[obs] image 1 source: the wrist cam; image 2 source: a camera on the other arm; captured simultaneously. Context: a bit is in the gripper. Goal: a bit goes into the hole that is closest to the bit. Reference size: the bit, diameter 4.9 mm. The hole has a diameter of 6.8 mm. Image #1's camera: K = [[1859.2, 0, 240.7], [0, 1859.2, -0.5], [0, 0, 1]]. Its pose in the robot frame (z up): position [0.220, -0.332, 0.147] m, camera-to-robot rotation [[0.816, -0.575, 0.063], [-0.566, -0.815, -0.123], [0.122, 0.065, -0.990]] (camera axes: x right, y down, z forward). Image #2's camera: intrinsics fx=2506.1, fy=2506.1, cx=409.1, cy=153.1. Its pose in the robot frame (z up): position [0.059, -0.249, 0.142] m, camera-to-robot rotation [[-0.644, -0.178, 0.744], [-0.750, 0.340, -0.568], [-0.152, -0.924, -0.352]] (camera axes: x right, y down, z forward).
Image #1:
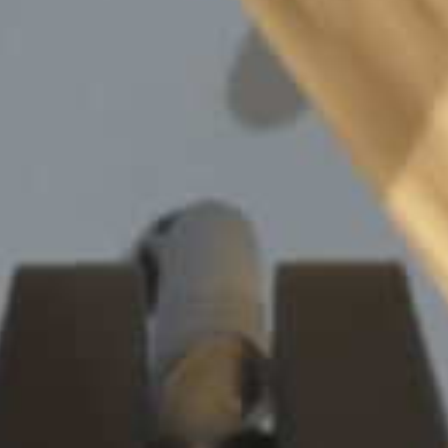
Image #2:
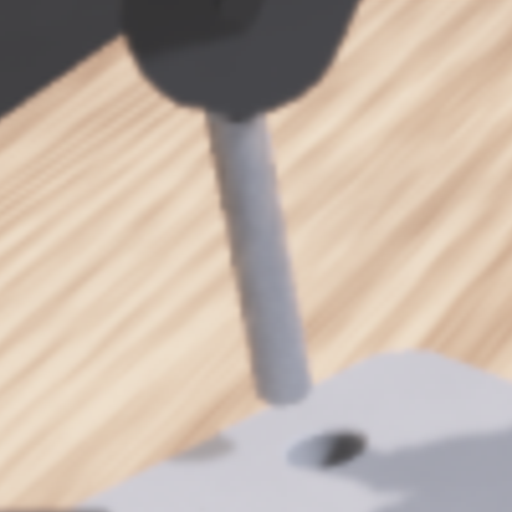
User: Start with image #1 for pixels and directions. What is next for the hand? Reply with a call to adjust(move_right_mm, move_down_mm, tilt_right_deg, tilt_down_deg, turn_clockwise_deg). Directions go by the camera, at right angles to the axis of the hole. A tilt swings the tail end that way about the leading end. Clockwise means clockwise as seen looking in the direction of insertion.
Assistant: adjust(0.0, 2.5, 6, -1, 0)
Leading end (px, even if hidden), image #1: (210, 244)
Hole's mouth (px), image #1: (200, 268)
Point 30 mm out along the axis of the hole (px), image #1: (275, 424)
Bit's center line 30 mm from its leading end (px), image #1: (212, 415)
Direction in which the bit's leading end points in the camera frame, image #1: [-0.02, -0.08, 1.00]
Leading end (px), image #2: (284, 393)
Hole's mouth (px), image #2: (324, 447)
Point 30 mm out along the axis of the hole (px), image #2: (263, 117)
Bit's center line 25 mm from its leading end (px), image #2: (237, 127)
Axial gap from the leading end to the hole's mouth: 5.6 mm
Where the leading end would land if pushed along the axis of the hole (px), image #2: (296, 452)
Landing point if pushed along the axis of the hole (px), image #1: (200, 224)

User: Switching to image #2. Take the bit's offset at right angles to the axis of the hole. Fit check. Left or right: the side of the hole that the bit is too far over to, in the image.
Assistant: Left

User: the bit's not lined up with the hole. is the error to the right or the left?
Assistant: to the left
